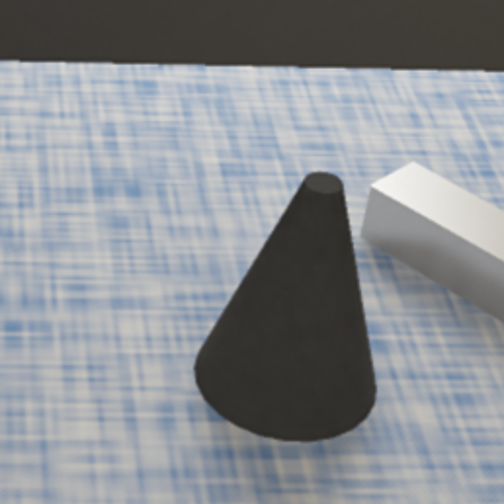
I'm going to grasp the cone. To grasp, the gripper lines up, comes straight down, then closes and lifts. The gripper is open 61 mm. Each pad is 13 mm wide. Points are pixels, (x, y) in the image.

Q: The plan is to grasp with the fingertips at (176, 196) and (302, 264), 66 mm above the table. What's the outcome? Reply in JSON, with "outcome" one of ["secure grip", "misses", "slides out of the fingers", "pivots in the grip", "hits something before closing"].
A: {"outcome": "hits something before closing"}
